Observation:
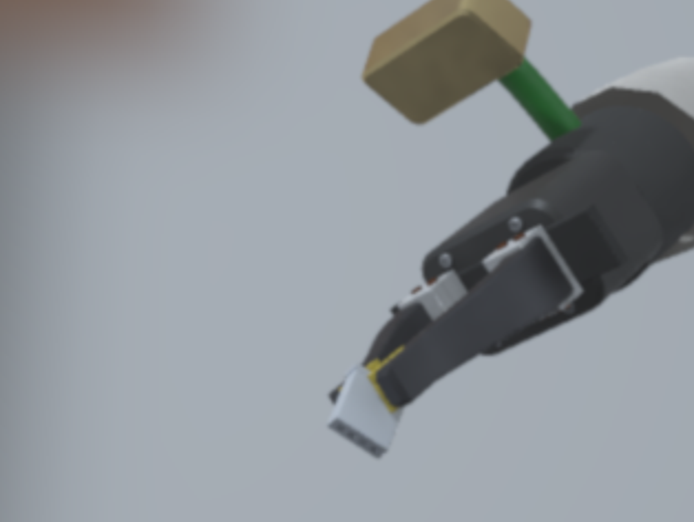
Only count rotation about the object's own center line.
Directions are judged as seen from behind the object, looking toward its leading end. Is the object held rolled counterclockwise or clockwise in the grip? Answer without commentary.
Clockwise

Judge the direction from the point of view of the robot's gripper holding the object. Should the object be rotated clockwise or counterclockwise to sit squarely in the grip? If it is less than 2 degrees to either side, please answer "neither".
Counterclockwise

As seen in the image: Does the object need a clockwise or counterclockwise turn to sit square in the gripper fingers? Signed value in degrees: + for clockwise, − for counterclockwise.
+15
